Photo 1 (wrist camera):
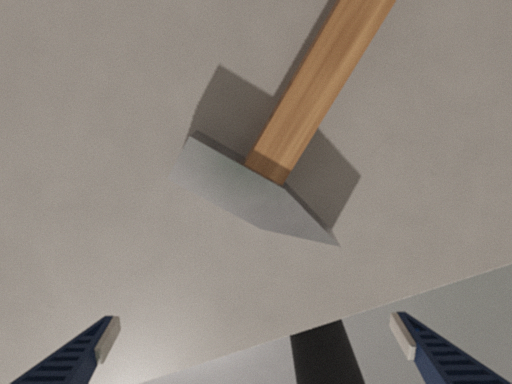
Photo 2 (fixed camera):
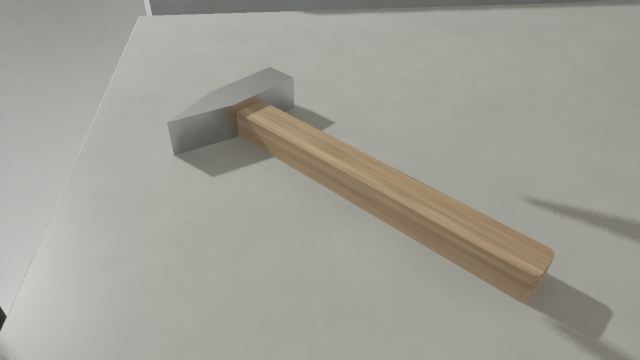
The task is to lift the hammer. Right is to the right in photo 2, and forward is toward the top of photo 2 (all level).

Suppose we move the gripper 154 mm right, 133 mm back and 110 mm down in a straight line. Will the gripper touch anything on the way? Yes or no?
No
